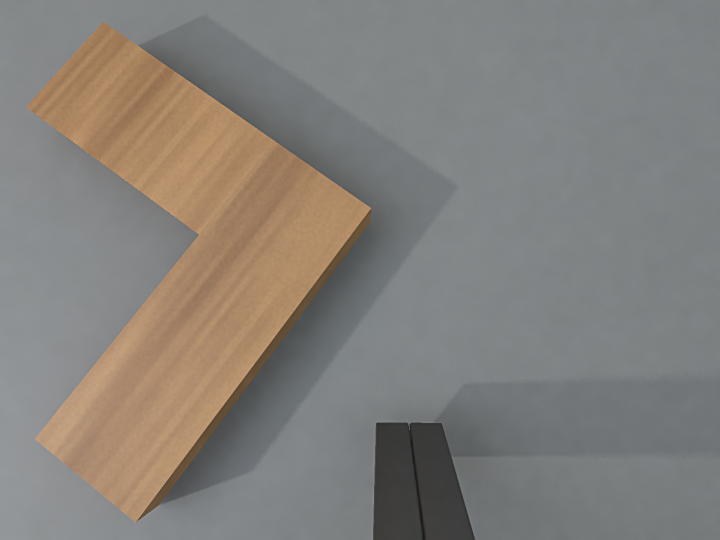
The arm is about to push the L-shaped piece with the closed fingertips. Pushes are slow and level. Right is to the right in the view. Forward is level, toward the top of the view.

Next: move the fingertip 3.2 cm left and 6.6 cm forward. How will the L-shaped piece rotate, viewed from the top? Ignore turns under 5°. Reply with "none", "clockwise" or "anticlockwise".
anticlockwise
